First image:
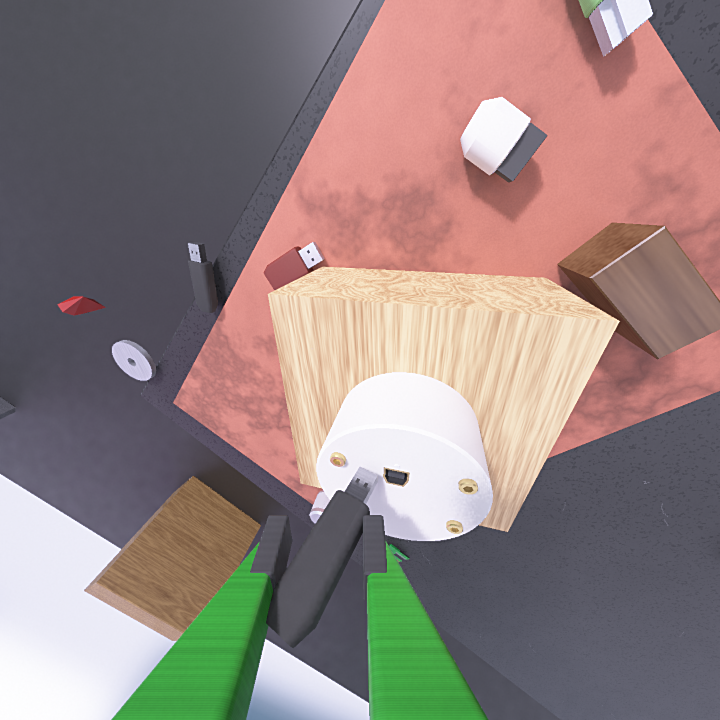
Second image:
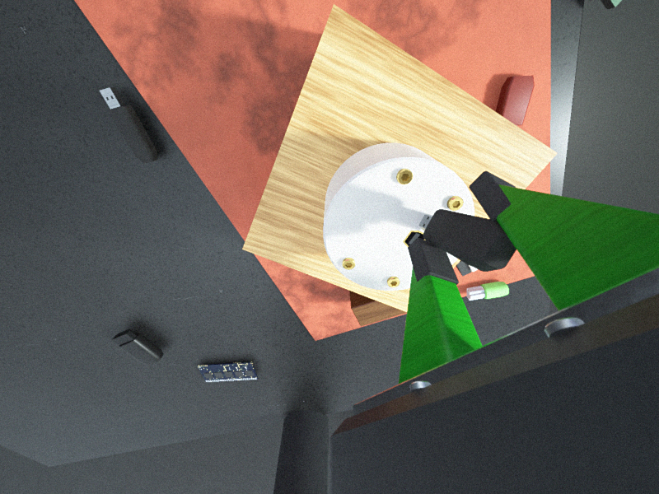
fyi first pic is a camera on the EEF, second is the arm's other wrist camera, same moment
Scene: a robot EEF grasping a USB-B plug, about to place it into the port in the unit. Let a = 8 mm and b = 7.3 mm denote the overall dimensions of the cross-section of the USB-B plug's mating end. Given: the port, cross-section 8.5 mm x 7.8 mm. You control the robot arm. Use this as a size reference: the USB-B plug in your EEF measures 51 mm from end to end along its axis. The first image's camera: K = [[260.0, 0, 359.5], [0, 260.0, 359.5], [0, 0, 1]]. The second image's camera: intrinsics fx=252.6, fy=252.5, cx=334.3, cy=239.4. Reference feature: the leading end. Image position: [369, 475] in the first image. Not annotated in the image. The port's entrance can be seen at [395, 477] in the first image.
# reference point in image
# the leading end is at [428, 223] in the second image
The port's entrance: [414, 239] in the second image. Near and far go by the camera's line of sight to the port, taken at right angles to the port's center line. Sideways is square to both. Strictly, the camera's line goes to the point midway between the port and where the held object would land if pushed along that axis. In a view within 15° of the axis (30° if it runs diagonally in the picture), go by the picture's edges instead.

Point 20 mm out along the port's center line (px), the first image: [388, 530]
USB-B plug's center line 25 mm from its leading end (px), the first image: [333, 538]
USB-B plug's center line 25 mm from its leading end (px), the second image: [454, 233]
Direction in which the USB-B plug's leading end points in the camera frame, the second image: [-0.02, -0.21, 0.98]
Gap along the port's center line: 1.3 mm
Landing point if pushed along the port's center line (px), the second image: [427, 222]
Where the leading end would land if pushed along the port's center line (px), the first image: [369, 472]

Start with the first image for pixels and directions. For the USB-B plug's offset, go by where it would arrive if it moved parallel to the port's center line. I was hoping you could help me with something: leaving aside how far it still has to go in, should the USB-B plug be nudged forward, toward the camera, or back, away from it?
forward

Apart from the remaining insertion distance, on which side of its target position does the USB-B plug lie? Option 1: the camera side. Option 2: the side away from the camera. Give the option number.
2

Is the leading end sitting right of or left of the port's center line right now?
Left

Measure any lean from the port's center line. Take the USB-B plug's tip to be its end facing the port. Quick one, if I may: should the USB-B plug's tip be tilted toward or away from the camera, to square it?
Away

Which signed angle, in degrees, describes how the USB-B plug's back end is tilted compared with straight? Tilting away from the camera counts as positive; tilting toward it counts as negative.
+9°

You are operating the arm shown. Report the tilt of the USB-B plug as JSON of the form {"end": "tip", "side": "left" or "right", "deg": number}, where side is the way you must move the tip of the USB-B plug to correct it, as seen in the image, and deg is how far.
{"end": "tip", "side": "left", "deg": 16}

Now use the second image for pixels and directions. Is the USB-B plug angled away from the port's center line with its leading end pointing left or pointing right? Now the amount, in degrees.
11° left
